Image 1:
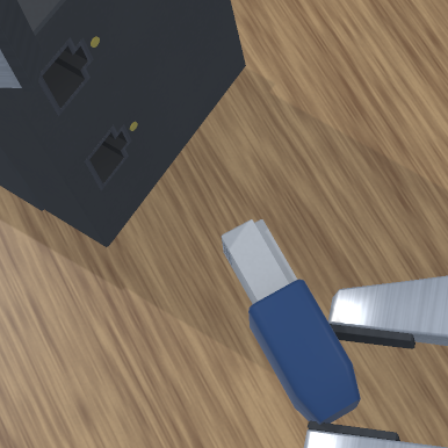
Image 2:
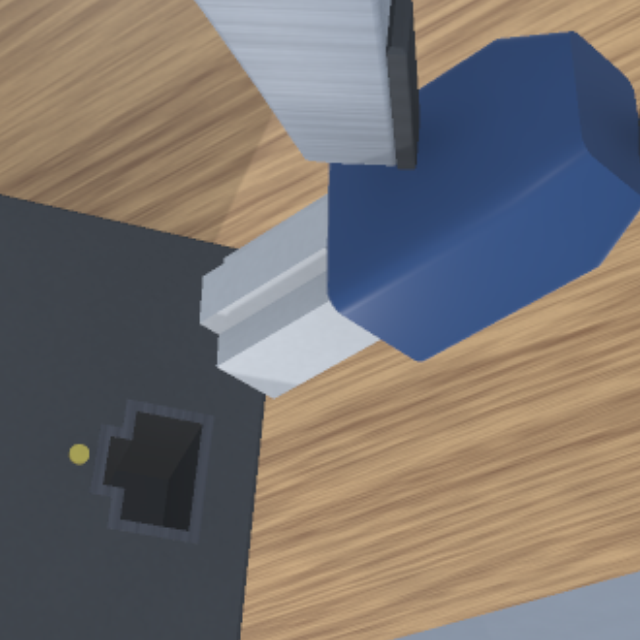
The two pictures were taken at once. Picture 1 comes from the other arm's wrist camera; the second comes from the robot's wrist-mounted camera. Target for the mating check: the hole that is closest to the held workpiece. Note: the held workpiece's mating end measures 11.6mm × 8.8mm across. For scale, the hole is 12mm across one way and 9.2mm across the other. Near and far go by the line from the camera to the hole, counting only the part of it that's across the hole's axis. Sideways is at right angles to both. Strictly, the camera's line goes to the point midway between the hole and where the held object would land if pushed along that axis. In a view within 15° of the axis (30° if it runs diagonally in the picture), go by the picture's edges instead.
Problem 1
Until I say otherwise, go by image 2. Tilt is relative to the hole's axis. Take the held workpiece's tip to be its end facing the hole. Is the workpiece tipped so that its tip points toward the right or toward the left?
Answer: Its tip points toward the left.
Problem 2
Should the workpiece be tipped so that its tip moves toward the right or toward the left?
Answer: Its tip should move toward the right.
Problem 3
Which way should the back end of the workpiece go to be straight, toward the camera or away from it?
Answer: Toward the camera, by 18°.
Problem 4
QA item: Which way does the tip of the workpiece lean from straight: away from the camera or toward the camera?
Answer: The tip leans 18° toward the camera.
